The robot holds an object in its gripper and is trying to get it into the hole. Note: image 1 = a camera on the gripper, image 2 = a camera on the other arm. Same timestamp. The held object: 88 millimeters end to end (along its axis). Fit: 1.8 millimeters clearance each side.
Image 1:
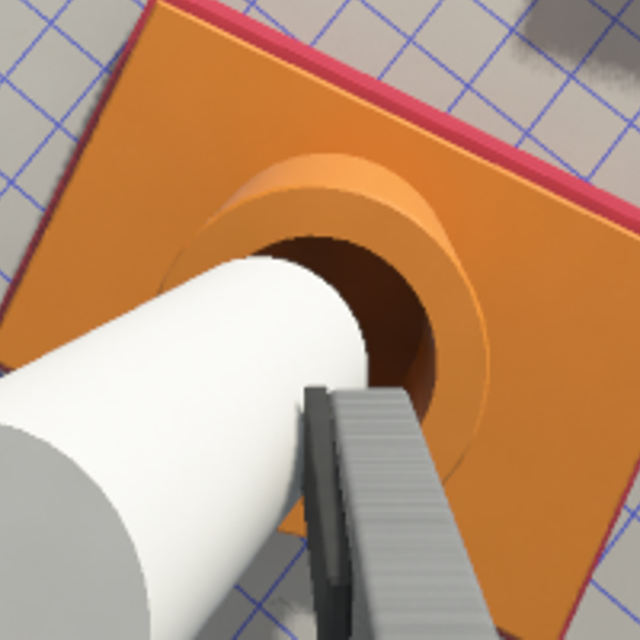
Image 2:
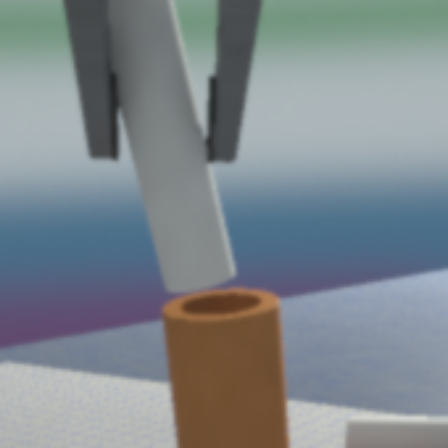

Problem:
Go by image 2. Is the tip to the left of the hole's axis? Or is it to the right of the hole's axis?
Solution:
Left
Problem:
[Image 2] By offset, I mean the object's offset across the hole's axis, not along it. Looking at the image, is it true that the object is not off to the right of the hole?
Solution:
Yes
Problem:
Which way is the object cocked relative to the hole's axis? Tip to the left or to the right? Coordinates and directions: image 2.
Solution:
Right
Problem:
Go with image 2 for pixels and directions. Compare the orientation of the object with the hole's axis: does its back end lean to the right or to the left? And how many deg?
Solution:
Left, 8 degrees
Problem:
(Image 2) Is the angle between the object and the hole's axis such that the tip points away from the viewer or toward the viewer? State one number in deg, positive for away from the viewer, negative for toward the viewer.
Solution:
1
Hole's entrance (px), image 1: (315, 358)
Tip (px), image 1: (261, 366)
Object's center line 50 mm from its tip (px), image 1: (136, 471)
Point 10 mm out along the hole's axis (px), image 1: (313, 374)
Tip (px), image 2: (200, 280)
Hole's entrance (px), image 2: (220, 303)
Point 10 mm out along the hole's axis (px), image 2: (217, 271)
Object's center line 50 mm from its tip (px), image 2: (159, 110)
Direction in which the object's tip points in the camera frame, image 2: [0.21, 0.91, 0.36]
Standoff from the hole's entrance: 7.6 mm
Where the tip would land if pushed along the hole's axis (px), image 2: (203, 305)
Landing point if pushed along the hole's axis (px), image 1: (265, 355)
